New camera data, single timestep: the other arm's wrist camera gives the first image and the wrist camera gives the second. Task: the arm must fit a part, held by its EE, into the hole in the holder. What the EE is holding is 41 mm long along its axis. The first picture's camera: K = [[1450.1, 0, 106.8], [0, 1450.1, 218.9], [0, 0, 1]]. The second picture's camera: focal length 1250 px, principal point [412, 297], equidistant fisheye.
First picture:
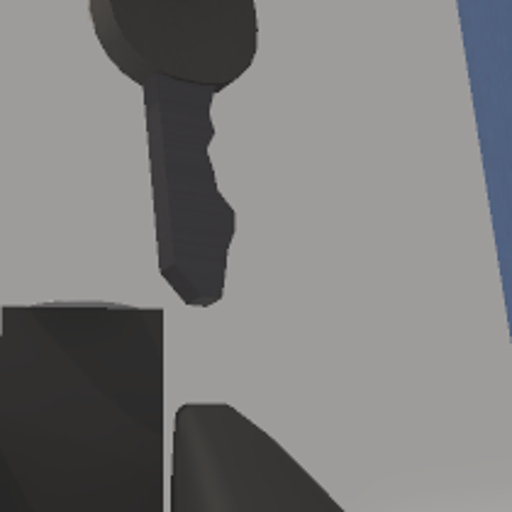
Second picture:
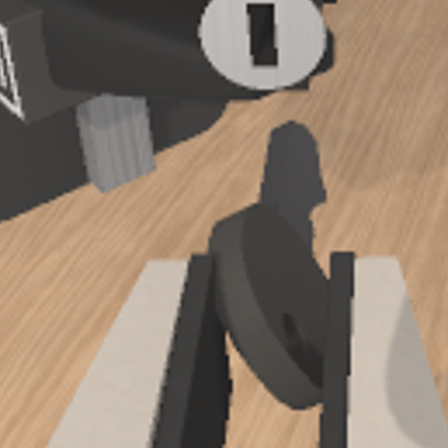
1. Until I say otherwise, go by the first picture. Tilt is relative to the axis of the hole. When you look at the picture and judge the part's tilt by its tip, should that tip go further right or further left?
The tip should go further left.

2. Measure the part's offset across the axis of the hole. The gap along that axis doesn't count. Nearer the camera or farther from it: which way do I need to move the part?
Nearer the camera.

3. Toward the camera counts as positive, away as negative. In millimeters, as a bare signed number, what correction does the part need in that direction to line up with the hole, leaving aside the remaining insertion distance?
4.4

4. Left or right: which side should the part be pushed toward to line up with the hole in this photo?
left

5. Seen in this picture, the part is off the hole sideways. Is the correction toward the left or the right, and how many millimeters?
Toward the left, 11.6 mm

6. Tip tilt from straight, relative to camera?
1.5° toward the camera.

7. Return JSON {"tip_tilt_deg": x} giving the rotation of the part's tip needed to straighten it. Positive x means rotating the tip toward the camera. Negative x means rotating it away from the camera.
{"tip_tilt_deg": -1.5}

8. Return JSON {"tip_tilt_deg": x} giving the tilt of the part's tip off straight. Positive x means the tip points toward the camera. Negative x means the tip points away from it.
{"tip_tilt_deg": 1.5}
